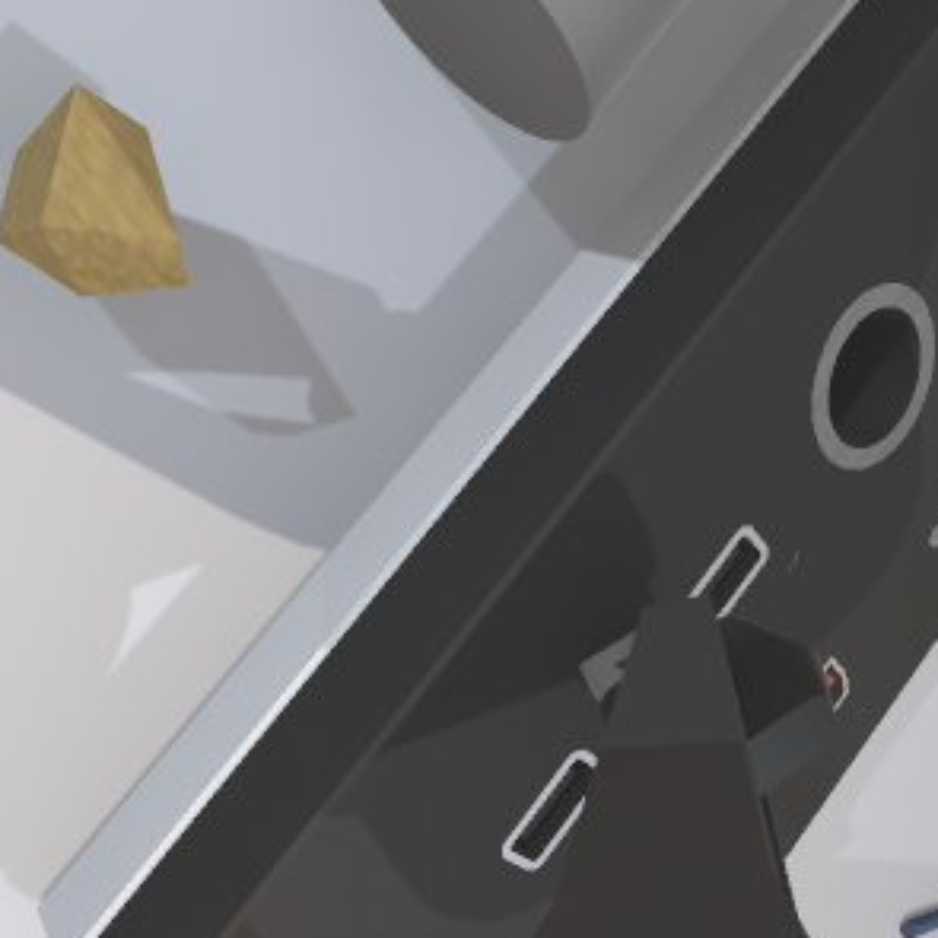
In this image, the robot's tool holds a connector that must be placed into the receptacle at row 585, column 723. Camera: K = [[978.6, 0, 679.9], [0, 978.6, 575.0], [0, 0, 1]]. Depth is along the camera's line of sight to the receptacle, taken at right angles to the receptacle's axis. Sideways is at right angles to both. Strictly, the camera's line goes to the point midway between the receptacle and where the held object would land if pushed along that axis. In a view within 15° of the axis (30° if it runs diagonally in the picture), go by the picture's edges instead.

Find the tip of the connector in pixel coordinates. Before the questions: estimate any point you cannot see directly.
(630, 653)
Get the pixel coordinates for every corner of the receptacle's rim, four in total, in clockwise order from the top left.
(744, 532), (762, 555), (701, 637), (681, 617)
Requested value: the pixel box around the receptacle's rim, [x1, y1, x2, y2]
[681, 532, 762, 637]
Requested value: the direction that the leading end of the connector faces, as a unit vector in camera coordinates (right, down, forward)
[-0.48, -0.19, 0.86]
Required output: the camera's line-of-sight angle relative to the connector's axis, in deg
30°
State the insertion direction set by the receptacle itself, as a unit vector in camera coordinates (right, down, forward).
[-0.65, -0.35, 0.67]
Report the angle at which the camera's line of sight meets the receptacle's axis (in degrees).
50°
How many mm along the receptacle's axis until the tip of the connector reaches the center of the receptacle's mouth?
1.4 mm
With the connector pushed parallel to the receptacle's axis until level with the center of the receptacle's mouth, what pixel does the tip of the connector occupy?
(622, 648)
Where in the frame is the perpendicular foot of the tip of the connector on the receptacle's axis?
(730, 589)
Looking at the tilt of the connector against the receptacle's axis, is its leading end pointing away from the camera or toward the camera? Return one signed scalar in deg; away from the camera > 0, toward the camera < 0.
17
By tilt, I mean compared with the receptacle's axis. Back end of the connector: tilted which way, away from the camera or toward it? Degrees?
Toward the camera, 17°
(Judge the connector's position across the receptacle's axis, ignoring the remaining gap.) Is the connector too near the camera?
Yes
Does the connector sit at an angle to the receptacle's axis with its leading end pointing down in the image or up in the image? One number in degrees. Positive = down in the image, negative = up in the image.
3
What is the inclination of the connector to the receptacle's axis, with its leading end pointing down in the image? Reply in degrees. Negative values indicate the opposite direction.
3
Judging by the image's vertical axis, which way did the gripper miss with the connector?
Down
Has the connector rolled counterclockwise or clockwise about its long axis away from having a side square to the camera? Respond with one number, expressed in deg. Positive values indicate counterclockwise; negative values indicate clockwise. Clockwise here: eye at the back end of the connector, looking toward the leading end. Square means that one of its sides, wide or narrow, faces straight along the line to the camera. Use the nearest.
-31
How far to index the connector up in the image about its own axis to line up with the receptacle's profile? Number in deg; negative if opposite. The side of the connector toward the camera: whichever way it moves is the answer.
-24
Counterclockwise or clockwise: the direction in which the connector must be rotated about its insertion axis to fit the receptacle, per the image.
counterclockwise
